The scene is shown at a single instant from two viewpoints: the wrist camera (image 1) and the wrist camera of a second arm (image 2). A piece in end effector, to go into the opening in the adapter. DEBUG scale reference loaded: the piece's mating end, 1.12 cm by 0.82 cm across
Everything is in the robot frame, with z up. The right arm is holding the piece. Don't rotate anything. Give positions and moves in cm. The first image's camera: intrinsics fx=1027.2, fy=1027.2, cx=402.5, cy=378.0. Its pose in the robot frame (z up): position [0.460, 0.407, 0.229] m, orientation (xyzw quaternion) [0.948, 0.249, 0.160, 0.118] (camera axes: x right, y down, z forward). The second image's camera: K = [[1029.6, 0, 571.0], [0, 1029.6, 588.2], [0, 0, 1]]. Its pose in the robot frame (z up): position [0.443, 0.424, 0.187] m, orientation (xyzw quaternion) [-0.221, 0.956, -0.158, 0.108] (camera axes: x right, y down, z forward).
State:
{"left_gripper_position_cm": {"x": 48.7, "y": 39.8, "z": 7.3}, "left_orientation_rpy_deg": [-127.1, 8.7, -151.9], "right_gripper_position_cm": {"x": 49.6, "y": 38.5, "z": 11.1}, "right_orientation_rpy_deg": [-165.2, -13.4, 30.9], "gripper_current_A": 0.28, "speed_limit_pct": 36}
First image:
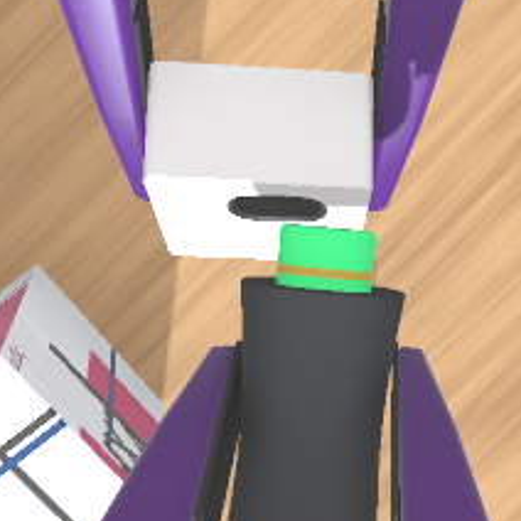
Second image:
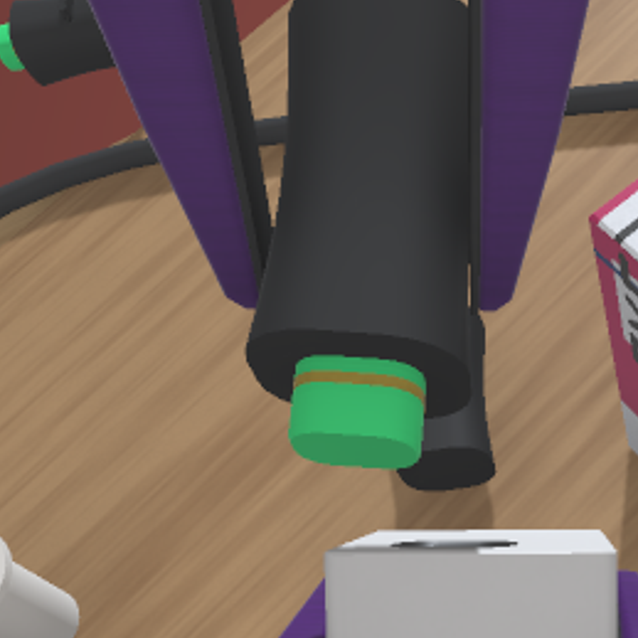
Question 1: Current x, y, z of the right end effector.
{"x": 49.6, "y": 38.5, "z": 11.1}

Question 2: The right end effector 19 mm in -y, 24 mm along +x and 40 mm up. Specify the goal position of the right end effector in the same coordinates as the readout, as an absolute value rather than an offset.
{"x": 52.0, "y": 36.6, "z": 15.1}
